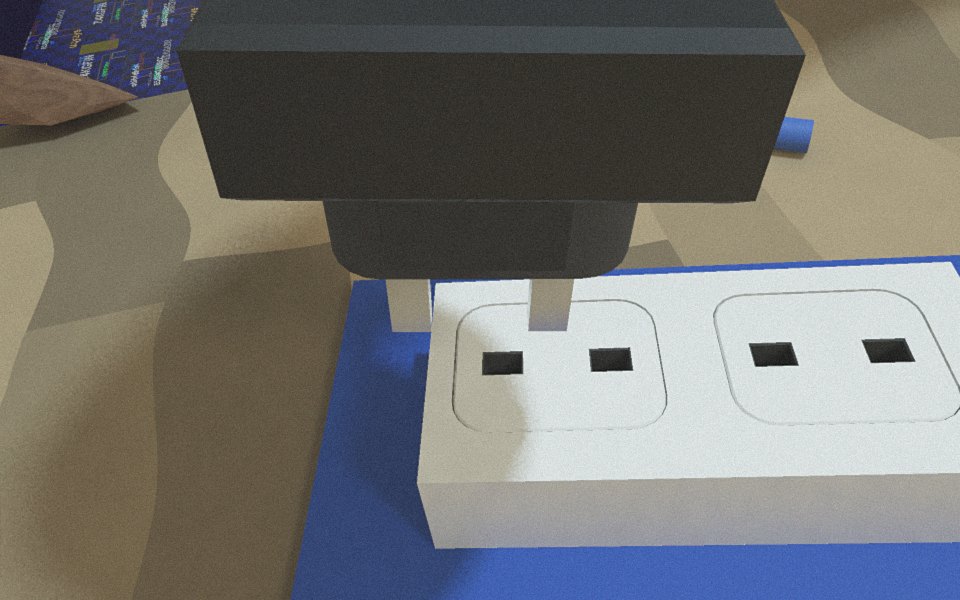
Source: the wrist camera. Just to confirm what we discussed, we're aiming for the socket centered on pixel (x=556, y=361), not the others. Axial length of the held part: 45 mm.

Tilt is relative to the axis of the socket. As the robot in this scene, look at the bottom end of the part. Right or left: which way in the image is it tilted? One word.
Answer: left
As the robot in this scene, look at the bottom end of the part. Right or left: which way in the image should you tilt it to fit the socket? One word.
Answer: right
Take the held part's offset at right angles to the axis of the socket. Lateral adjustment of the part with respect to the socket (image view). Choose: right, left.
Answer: Right
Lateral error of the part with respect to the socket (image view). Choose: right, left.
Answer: Left
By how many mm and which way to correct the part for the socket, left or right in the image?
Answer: 13 mm right
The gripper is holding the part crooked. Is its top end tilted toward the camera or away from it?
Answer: toward
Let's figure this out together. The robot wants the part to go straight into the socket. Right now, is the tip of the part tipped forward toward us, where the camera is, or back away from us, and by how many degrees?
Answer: Back away from us, 3.3 degrees.
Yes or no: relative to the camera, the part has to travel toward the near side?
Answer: No
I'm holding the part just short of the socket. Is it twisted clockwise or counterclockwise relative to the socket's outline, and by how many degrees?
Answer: Counterclockwise, 1.9 degrees.
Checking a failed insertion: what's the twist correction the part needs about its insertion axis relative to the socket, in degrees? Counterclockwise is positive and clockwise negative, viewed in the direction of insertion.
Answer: -1.9°
